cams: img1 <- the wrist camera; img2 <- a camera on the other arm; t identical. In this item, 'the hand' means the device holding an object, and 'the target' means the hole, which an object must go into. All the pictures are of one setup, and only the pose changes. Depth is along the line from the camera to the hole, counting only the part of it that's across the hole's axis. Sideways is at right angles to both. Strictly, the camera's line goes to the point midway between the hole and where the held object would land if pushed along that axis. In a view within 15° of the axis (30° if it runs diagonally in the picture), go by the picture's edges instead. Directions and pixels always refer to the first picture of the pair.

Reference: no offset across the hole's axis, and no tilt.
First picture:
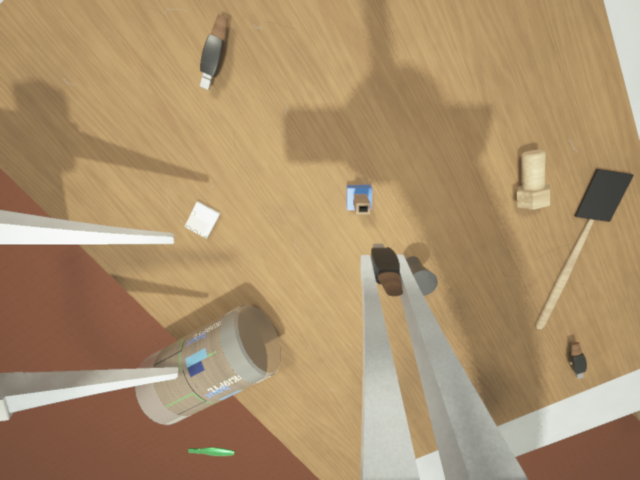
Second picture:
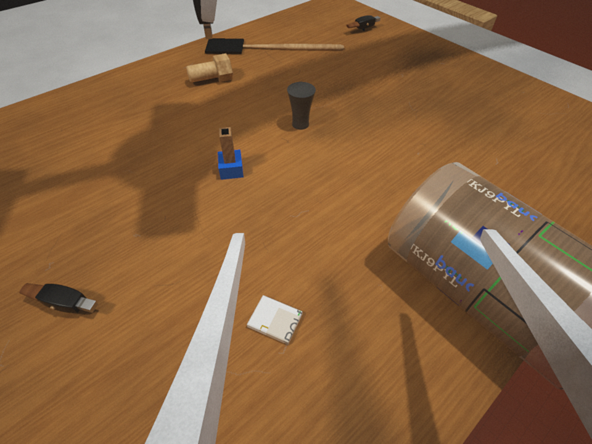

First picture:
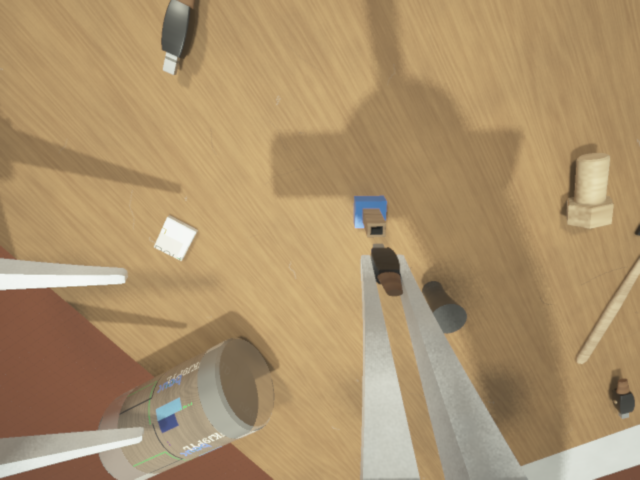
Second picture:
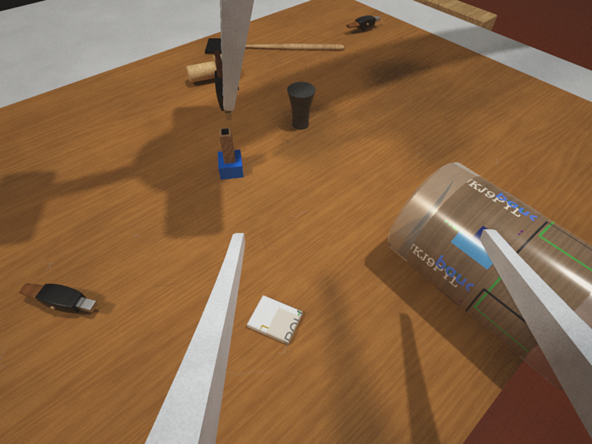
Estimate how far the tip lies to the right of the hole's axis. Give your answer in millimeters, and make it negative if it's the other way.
-3

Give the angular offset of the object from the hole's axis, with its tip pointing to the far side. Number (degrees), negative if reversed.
1

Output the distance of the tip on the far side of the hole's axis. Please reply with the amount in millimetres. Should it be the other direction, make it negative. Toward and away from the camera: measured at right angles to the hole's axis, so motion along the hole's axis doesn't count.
4

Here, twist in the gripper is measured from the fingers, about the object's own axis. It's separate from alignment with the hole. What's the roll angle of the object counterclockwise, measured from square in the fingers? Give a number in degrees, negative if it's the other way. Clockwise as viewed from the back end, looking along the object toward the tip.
0
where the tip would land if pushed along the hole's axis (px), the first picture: (374, 237)
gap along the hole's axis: 12 mm

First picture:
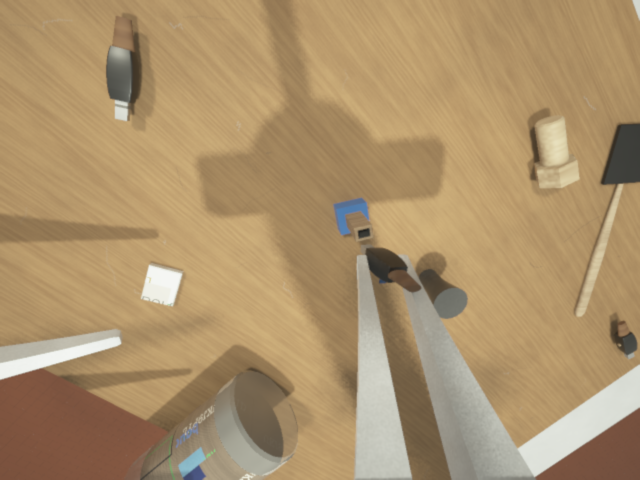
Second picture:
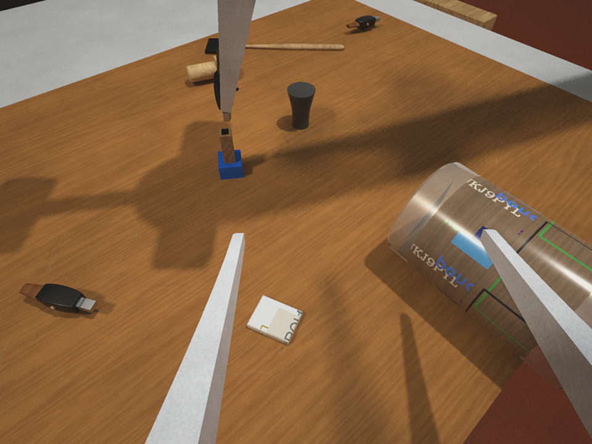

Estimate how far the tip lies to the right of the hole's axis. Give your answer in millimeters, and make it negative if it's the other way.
-2

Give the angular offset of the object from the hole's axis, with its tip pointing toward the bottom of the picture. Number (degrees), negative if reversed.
1

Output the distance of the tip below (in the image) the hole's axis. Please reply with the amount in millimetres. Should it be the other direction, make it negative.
4

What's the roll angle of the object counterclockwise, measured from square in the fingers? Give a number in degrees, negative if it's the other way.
-6
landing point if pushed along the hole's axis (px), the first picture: (360, 239)
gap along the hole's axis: 12 mm

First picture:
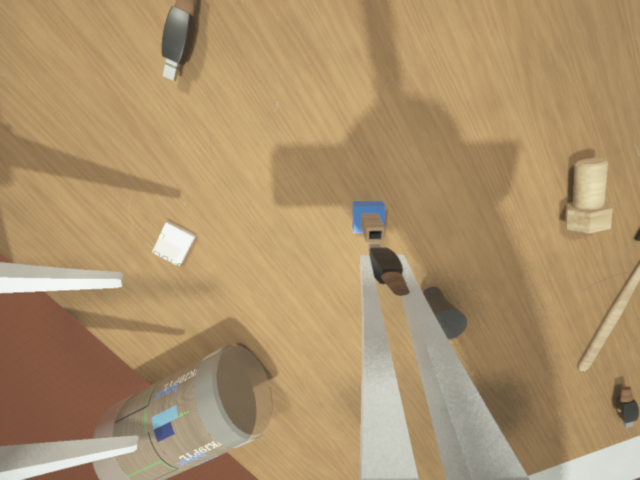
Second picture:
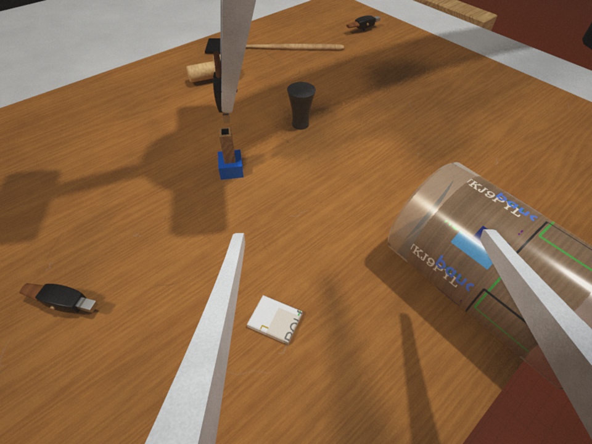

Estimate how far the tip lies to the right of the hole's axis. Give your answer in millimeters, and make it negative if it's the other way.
-3

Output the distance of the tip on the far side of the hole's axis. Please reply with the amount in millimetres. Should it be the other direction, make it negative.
2

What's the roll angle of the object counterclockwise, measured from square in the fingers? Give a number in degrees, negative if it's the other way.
-4
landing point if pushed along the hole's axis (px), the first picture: (370, 239)
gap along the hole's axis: 10 mm

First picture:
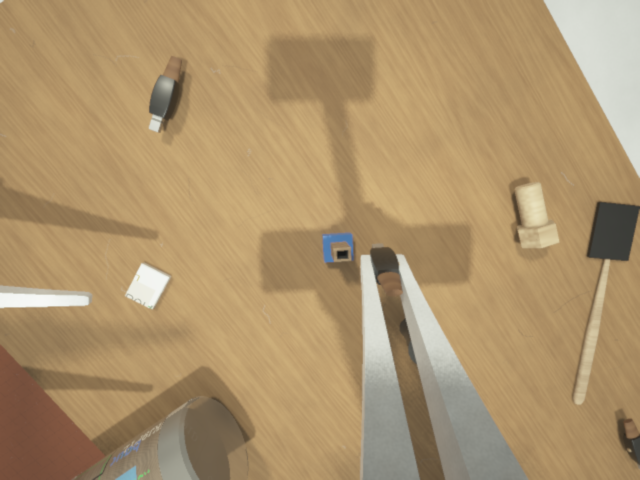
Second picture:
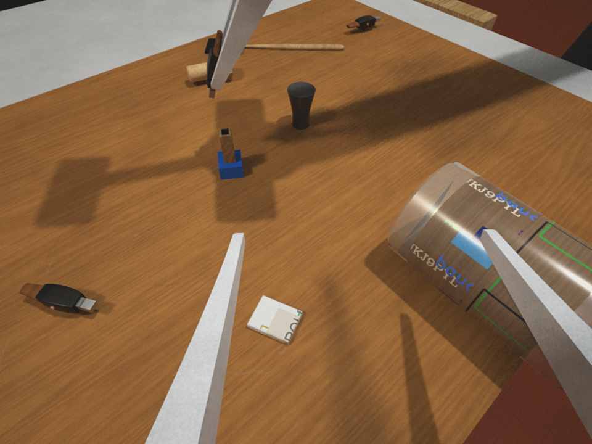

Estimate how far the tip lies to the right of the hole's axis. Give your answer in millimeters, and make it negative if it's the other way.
16

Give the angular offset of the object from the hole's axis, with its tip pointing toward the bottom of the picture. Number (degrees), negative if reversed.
-16

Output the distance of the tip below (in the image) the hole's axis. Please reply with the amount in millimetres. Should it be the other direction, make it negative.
-7

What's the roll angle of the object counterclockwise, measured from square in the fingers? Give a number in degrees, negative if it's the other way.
4
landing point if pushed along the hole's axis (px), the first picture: (370, 242)
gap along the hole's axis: 19 mm
